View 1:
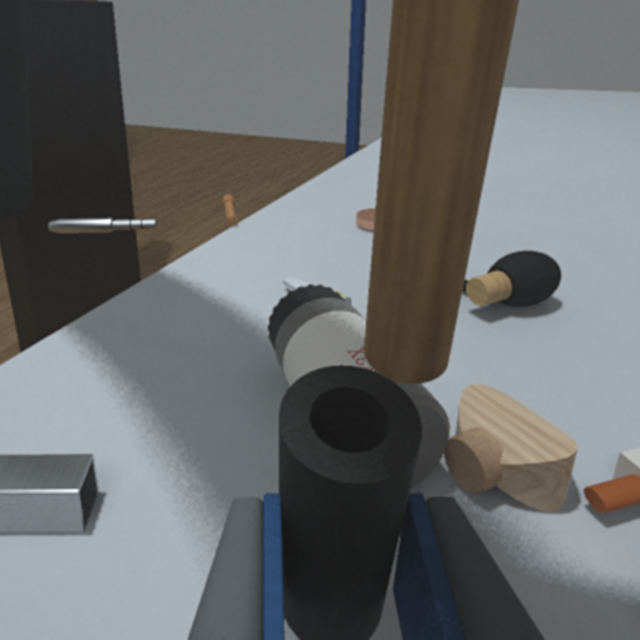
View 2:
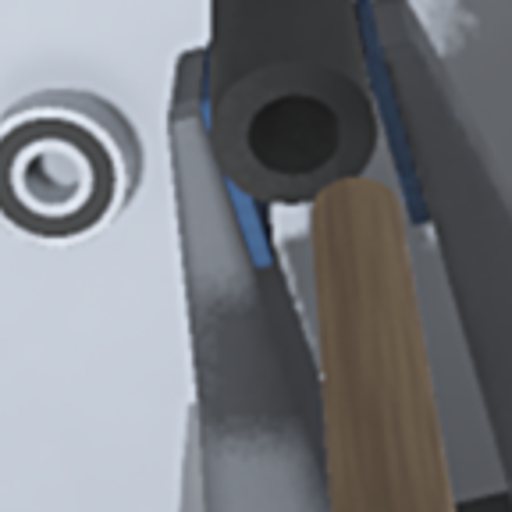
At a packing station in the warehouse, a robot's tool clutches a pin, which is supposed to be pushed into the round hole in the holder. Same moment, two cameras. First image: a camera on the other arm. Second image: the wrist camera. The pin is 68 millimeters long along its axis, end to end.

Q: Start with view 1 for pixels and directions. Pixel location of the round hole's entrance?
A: (349, 418)

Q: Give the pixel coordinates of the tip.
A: (404, 359)

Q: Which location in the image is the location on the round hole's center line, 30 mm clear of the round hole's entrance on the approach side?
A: (378, 147)

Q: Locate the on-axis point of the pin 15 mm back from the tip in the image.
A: (424, 212)

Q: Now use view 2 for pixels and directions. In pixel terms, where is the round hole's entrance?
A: (294, 135)

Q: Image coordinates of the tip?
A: (355, 210)

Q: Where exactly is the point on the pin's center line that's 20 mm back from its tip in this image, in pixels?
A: (375, 371)

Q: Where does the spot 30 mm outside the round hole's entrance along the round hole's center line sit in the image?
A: (318, 365)

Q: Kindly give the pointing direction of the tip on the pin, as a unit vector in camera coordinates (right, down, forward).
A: [-0.01, -0.46, 0.89]

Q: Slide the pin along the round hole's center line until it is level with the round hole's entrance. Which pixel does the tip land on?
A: (344, 142)

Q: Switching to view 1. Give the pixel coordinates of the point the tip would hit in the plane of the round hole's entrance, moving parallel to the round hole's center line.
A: (391, 434)

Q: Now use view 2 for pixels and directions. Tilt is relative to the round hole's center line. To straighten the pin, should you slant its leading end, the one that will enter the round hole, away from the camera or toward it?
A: toward

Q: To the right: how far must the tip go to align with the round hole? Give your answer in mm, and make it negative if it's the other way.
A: -4.2

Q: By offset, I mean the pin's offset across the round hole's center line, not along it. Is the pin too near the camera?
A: No

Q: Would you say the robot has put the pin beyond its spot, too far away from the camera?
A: Yes

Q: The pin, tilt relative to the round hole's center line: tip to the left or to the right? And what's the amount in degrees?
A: 1° right

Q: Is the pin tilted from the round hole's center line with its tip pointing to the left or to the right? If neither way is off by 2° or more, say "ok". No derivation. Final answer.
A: ok

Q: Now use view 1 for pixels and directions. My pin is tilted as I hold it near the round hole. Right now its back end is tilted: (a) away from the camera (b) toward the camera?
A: a

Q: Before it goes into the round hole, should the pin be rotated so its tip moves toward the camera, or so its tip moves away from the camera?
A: It should be rotated so its tip moves away from the camera.
